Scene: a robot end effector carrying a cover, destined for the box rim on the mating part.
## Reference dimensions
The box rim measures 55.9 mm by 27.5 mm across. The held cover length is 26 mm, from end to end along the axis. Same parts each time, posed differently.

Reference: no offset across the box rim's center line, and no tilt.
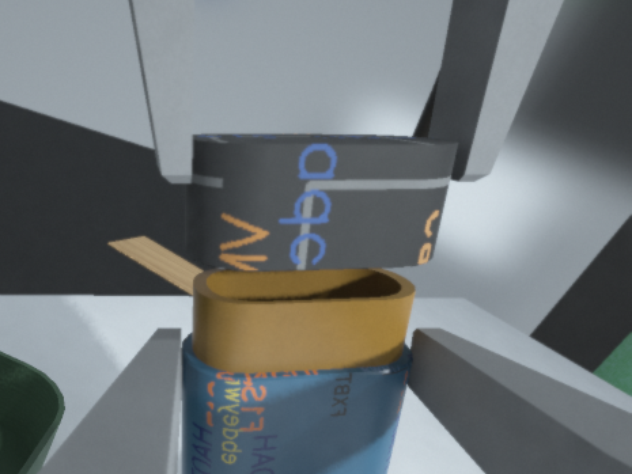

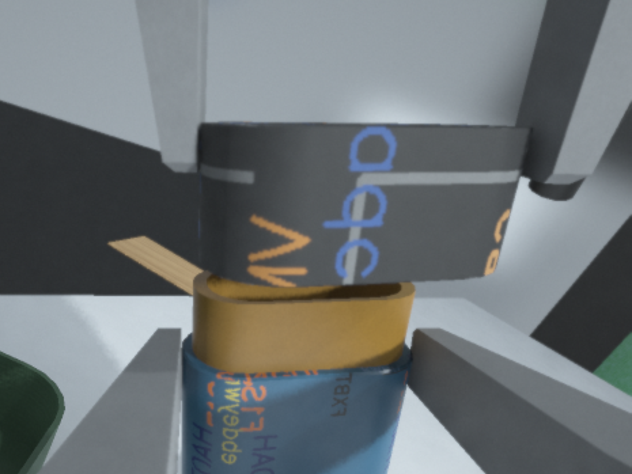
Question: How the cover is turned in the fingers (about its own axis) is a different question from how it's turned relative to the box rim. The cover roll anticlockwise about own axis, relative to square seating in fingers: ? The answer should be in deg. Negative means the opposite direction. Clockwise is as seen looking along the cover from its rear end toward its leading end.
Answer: 16
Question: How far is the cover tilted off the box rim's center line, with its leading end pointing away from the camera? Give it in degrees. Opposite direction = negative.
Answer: -1
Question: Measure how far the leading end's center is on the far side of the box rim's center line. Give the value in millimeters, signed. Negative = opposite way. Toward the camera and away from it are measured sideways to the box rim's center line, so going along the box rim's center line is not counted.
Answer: -18.5
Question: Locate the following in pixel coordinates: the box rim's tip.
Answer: (303, 281)
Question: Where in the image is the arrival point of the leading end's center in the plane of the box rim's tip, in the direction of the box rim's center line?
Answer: (336, 313)

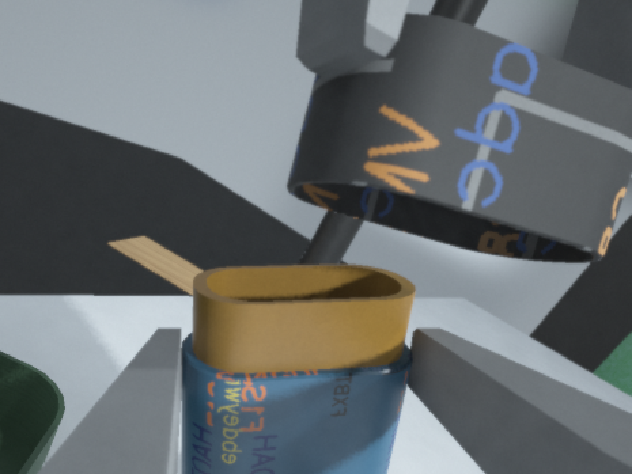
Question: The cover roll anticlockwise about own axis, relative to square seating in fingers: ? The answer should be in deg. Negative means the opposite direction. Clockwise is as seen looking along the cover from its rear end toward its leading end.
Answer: -14
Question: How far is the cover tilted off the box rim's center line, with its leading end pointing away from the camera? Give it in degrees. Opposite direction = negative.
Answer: -21
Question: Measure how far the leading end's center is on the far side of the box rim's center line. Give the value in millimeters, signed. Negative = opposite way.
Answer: -16.5
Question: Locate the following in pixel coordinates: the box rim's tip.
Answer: (303, 281)
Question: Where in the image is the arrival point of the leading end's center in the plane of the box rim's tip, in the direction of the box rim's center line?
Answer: (416, 322)

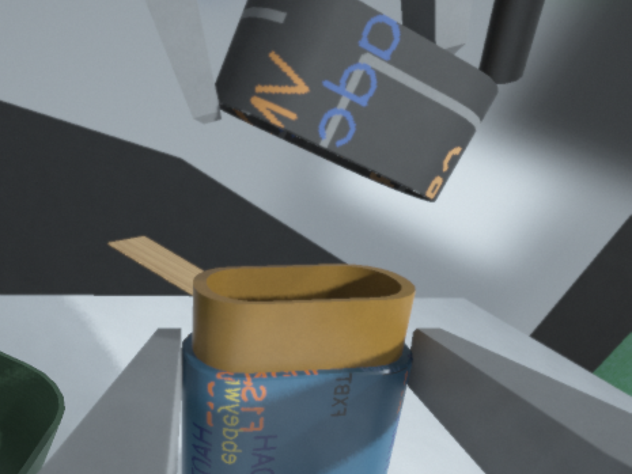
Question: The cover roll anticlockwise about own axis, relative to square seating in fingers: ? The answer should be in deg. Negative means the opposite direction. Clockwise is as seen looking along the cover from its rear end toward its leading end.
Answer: 9
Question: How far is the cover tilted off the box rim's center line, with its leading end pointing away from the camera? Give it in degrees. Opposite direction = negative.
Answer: -9
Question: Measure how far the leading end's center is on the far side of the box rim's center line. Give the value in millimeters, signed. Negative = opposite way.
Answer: 7.4
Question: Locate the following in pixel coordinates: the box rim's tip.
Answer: (303, 281)
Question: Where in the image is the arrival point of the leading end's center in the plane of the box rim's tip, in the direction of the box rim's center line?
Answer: (308, 273)

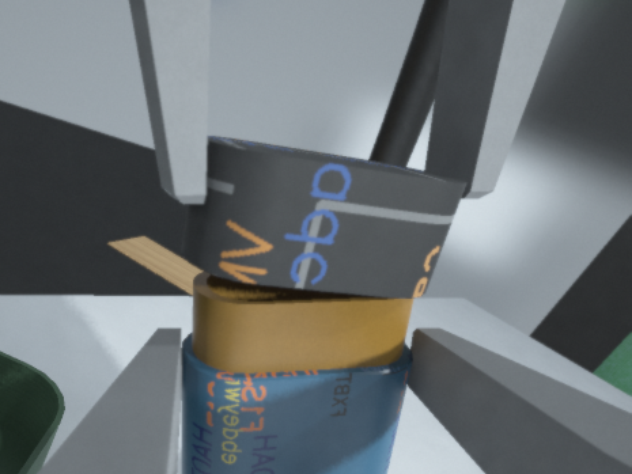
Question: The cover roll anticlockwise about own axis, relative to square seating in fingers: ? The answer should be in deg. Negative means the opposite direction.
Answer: -4
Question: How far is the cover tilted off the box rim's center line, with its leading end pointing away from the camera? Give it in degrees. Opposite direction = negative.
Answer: -2
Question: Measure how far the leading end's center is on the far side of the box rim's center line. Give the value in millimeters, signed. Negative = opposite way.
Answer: -3.7
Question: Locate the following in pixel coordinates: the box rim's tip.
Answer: (303, 281)
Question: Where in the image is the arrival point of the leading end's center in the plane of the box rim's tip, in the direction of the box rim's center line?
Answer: (301, 286)

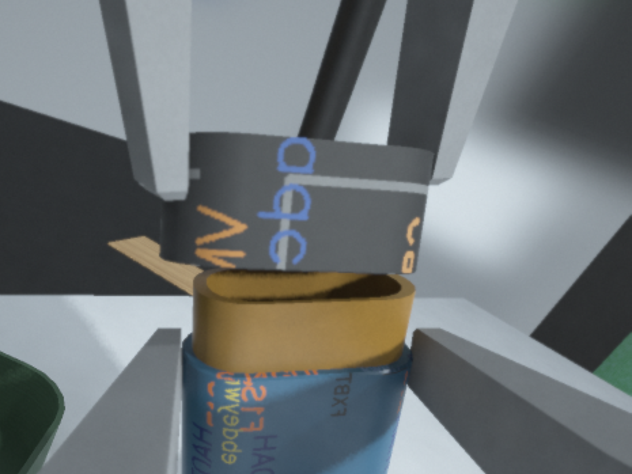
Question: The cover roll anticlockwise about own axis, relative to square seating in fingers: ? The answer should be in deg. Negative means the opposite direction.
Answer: -12
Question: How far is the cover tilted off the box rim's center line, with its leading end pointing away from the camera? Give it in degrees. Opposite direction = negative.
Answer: -12
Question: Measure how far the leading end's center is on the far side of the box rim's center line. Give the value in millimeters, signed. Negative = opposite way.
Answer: -7.0
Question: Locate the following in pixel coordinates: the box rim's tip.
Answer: (303, 281)
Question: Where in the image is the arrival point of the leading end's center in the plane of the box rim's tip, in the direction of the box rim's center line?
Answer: (283, 289)

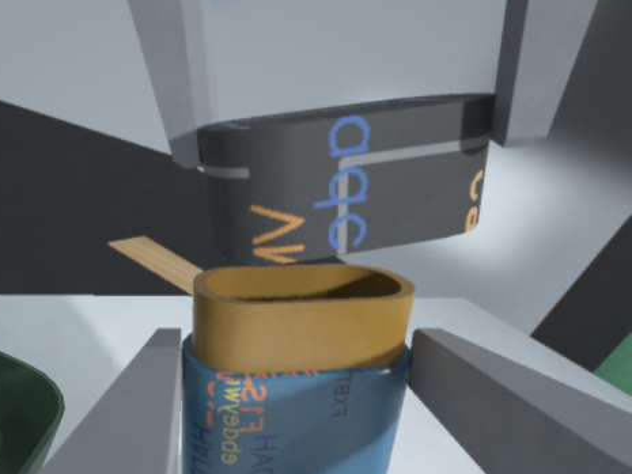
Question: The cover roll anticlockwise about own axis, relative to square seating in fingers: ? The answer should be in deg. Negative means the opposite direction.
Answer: 28
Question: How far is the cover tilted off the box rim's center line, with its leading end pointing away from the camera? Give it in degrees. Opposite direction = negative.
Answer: 3
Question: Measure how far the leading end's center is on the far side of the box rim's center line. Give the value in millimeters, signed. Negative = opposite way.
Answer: -4.0
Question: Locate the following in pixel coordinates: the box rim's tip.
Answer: (303, 281)
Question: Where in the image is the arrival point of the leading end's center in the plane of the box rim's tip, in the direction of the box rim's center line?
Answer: (331, 290)

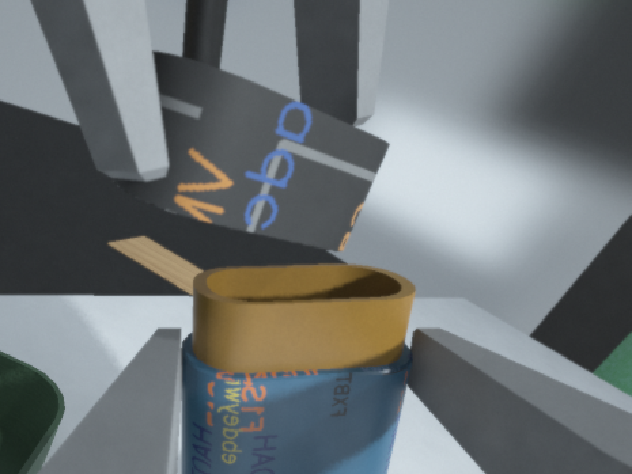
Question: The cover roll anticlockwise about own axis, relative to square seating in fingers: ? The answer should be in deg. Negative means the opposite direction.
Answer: -11
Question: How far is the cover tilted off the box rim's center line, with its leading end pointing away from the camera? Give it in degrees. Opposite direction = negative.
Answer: -5
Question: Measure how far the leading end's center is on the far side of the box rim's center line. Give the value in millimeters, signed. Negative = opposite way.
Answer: -4.6
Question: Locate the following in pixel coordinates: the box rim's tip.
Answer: (303, 281)
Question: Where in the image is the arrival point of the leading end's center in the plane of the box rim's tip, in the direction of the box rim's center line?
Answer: (232, 283)
